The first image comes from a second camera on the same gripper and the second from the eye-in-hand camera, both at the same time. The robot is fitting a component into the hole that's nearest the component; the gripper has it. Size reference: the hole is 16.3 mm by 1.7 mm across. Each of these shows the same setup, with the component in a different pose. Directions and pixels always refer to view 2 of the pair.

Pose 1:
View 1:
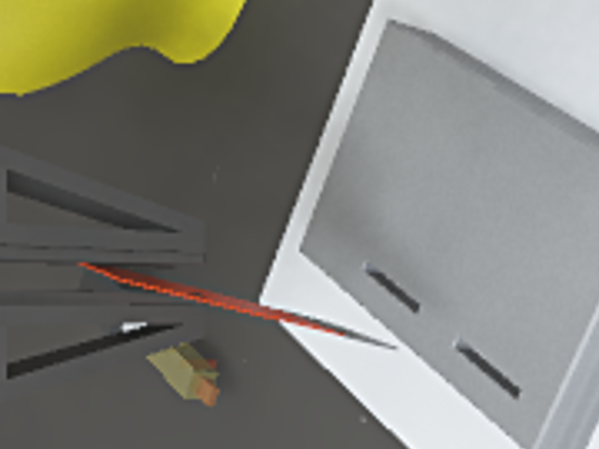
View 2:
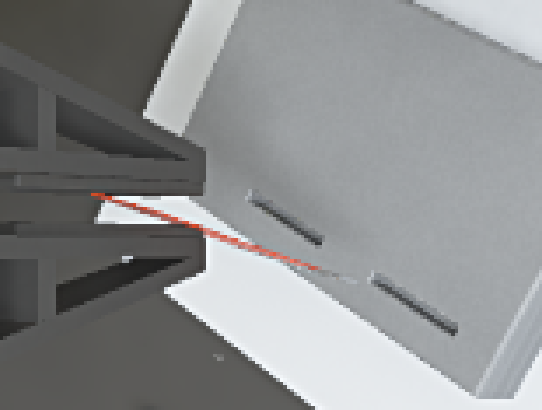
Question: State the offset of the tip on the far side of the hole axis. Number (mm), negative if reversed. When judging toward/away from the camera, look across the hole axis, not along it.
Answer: 2.2

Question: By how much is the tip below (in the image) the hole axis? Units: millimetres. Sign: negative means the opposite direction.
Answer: -3.0

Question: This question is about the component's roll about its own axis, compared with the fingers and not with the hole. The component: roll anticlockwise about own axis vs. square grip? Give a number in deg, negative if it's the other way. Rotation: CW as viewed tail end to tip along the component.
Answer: -13.6

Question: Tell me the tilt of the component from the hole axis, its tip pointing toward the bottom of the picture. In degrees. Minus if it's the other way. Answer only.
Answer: 6.8

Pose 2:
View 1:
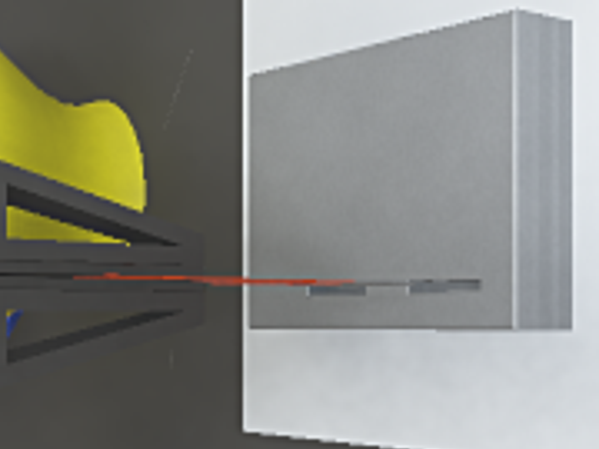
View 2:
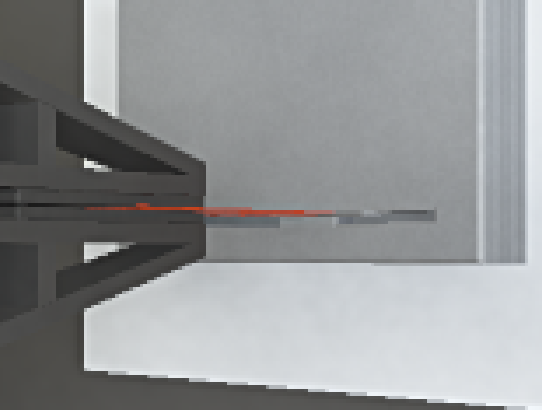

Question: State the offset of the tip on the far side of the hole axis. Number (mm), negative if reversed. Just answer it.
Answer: 0.0

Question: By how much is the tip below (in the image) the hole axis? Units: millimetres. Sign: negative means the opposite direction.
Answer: 0.0

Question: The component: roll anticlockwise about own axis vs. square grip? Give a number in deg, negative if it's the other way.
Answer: 0.0

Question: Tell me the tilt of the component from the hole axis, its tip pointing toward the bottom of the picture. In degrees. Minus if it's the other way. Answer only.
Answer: 0.0
